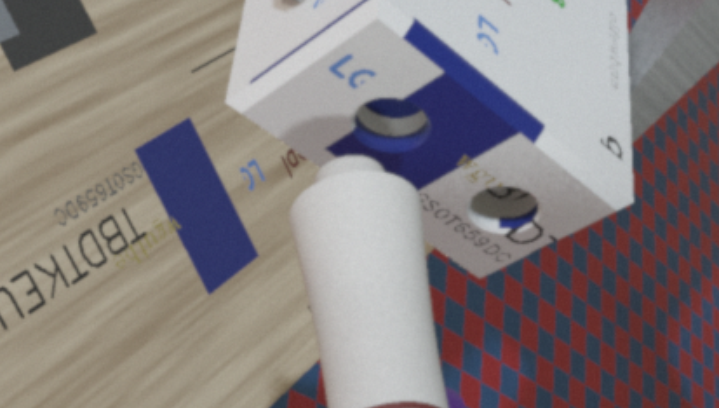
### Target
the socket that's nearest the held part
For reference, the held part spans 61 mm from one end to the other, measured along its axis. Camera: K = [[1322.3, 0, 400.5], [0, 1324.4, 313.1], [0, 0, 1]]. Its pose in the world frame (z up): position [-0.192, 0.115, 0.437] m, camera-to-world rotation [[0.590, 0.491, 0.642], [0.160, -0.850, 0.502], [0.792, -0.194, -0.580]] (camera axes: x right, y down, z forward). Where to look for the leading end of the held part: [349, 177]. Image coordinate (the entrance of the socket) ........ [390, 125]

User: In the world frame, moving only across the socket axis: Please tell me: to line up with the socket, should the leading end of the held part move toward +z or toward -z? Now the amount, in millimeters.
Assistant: +z, 3.7 mm
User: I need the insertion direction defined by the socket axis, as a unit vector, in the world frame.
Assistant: [0.00, 0.99, -0.11]
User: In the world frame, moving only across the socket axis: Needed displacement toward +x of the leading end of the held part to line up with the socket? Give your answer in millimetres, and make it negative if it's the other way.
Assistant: 2.9
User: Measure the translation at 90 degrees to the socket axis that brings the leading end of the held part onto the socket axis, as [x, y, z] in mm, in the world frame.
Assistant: [2.9, 0.4, 3.7]
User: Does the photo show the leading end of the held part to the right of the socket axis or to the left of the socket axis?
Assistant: left
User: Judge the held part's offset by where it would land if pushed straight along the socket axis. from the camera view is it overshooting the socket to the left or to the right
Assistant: to the left
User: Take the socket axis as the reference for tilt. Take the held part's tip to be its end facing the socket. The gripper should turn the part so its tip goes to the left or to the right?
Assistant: So the tip goes to the right.
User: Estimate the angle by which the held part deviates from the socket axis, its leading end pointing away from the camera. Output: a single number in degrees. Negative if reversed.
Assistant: -1
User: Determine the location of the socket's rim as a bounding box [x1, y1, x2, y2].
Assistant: [354, 100, 426, 149]
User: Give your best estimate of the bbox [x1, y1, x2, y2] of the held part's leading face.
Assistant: [315, 155, 382, 199]
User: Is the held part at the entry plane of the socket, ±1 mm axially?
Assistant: no
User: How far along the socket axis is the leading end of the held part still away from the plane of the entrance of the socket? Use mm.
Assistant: 9.7 mm
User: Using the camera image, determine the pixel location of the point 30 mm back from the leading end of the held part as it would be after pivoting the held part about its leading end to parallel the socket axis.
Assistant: [325, 370]
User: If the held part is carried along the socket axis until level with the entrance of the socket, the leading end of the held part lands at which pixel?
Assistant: [355, 123]
